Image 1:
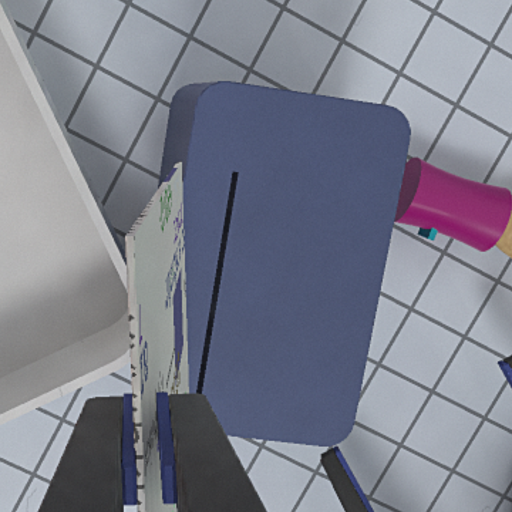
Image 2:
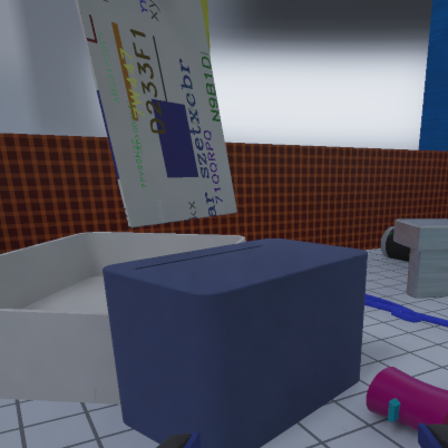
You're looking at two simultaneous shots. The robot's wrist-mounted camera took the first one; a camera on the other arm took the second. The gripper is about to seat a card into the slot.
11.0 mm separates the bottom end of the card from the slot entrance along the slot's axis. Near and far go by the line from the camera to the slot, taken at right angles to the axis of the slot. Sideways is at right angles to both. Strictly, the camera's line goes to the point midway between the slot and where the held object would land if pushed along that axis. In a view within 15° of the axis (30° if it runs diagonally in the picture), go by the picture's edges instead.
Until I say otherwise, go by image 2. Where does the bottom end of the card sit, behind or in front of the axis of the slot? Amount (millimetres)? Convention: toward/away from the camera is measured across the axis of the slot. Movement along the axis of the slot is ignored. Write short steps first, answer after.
Image 2: tip at (191, 219), slot at (206, 255)
Image 1: tip at (183, 289), slot at (215, 291)
Let g be the gap along the axis, d the offset away from image 2's camera, and s the offset to the right in image 2
s ≈ -4.4 mm
In image 2 it looks 12.3 mm out along the axis: 0.98 g + 0.18 d = 12.3
In image 1 it looks -4.0 mm out along the axis: 0.29 g - 0.95 d - 0.13 s = -4.0
Solving: g = 11.0 mm, d = 8.2 mm
Final answer: behind, 8.2 mm

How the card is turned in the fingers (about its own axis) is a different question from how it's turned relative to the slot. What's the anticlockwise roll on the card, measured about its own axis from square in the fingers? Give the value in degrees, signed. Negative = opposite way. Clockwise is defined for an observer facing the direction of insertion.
0

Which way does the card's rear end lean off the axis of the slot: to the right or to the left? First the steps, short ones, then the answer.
Tip at (191, 219)
50 mm back along its center line: (157, 54)
If it were straight, that would be at (179, 49)
The difference has a component of 23.1 px to the left
At about 3.4 px/mm, that's 23.1 / 3.4 = 6.8 mm
Its rear end leans asin(6.8 / 50) = 8° that way, so its tip points to the right
Final answer: left

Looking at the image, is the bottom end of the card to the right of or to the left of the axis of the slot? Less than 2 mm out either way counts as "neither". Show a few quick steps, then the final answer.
Tip at (191, 219), slot at (206, 255)
Gap along the axis ≈ 11.0 mm
Pushed straight in, it lands at (193, 251)
Its miss has a component of 13.2 px to the left
Scale that way ≈ 3.01 px/mm
Offset = 13.2 / 3.01 = 4.4 mm
Final answer: left

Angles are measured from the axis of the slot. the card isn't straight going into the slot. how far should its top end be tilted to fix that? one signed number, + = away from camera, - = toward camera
-6°

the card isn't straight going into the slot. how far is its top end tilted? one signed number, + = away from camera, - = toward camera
+6°

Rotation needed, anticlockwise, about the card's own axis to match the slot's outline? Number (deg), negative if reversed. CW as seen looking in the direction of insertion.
-11

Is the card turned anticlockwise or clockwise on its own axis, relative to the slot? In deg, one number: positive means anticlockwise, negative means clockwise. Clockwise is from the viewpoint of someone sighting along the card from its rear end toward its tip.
11
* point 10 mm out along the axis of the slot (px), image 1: (223, 302)
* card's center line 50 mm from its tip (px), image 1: (165, 370)
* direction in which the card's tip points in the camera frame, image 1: [0.11, -0.17, 0.98]
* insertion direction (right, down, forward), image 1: [-0.06, -0.16, 0.98]
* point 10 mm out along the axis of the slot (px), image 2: (204, 225)
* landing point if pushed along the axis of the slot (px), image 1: (177, 278)

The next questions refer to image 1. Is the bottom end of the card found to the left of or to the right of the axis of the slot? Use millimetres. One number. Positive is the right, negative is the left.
-5.8

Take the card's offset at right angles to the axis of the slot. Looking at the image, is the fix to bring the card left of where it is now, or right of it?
The fix is to bring it right.
